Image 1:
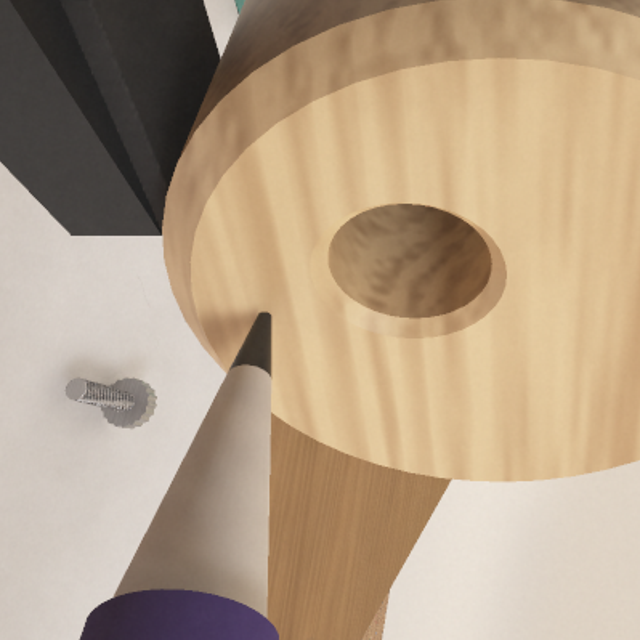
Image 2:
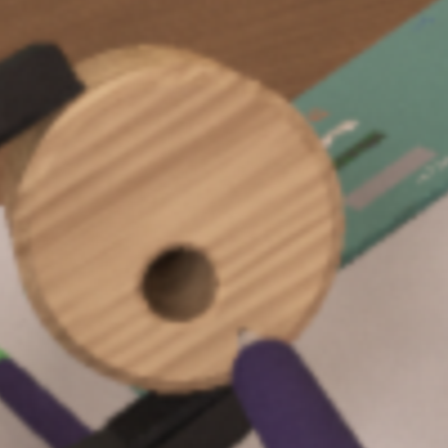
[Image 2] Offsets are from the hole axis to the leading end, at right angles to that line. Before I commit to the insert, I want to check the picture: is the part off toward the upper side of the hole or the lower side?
It's off toward the lower side in the picture.

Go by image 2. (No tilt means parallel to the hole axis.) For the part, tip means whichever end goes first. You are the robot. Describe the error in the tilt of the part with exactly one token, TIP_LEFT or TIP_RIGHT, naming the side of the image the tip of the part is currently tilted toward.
TIP_RIGHT

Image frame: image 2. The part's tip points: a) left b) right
b

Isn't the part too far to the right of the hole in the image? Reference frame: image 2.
Yes

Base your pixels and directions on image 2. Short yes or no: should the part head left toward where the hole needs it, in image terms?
Yes
